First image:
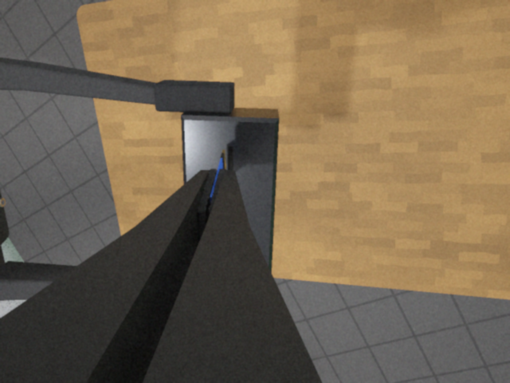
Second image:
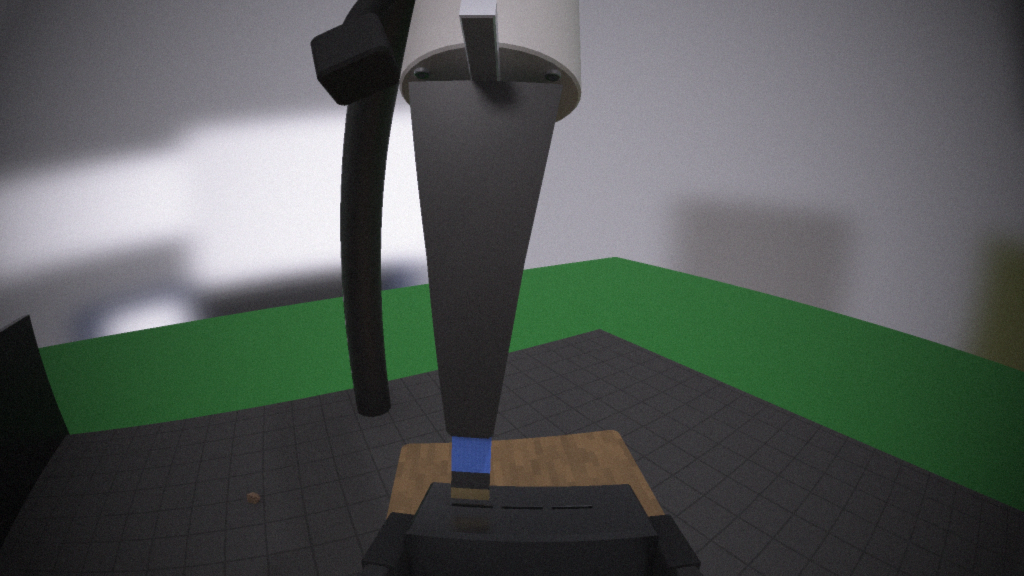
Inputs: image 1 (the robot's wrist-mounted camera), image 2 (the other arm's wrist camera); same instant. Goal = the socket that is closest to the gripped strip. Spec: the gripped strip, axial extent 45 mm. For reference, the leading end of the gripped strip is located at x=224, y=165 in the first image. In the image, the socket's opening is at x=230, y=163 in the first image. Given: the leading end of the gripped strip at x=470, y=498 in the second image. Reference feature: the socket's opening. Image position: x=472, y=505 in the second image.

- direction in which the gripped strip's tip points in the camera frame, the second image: [-0.05, 1.00, -0.05]
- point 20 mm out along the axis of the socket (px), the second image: x=471, y=452
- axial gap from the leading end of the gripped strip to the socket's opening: 3.8 mm

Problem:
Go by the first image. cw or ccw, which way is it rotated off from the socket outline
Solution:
ccw

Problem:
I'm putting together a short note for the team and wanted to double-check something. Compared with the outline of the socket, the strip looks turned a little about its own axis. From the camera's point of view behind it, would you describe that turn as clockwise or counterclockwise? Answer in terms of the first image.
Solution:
Counterclockwise

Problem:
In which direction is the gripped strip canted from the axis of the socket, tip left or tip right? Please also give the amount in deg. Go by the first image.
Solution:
left, 1.3 deg

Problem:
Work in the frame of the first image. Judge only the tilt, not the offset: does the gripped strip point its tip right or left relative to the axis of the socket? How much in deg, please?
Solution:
left, 1.3 deg

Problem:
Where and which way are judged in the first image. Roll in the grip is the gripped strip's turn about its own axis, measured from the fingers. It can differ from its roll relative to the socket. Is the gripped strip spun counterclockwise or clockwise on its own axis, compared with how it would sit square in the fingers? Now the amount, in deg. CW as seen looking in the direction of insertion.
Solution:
counterclockwise, 1.5 deg
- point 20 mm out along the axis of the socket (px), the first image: x=226, y=180
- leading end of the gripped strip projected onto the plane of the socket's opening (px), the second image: x=470, y=508
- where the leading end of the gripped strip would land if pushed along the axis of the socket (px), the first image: x=225, y=162
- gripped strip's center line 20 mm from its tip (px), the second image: x=471, y=443

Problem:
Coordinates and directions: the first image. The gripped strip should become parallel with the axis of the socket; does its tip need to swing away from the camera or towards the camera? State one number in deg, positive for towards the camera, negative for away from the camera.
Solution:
-1.6
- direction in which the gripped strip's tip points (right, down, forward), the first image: [0.01, -0.40, 0.92]
